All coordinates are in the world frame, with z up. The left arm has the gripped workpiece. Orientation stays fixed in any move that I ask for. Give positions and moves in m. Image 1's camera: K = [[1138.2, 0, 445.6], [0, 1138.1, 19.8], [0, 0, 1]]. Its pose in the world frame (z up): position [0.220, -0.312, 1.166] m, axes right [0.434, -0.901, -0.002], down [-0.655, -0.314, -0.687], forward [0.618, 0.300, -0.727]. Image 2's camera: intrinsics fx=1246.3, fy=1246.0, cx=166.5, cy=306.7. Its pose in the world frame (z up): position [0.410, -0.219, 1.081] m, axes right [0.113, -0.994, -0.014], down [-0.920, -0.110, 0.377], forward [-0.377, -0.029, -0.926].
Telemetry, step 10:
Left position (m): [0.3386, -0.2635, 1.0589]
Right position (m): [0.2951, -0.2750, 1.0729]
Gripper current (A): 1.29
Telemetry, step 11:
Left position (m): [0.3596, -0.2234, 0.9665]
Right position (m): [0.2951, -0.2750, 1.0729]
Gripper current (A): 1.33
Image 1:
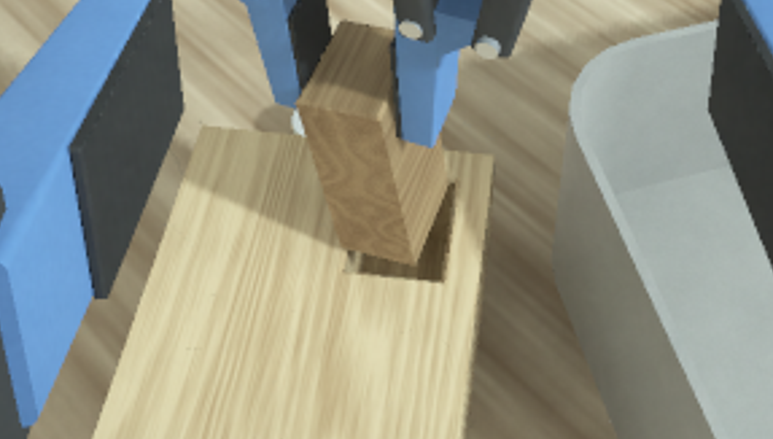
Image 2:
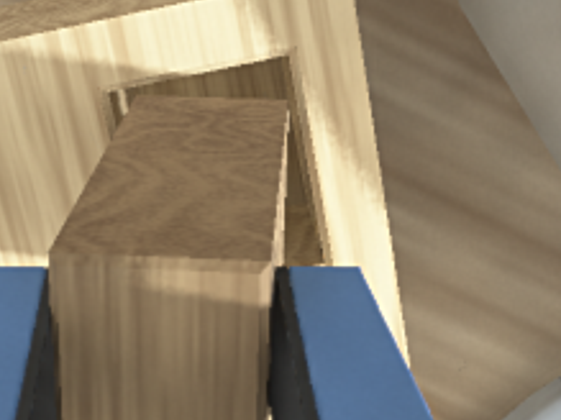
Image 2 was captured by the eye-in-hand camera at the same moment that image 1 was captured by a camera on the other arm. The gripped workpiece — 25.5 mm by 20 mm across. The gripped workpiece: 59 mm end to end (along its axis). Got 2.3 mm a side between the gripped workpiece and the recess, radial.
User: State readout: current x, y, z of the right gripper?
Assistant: [0.2951, -0.2750, 1.0729]

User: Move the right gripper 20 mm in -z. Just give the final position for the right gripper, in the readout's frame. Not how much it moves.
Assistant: [0.2951, -0.2750, 1.0529]

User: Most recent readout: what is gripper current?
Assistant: 1.33 A

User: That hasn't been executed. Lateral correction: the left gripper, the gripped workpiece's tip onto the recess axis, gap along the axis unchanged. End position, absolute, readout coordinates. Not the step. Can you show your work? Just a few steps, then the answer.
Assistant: Now at [0.3596, -0.2234, 0.9665]
Move by [0.0003, -0.0012, 0.0000]
x: 0.3596 + 0.0003 = 0.3599
y: -0.2234 - 0.0012 = -0.2246
z: 0.9665 + 0.0000 = 0.9665
Final answer: [0.3599, -0.2246, 0.9665]
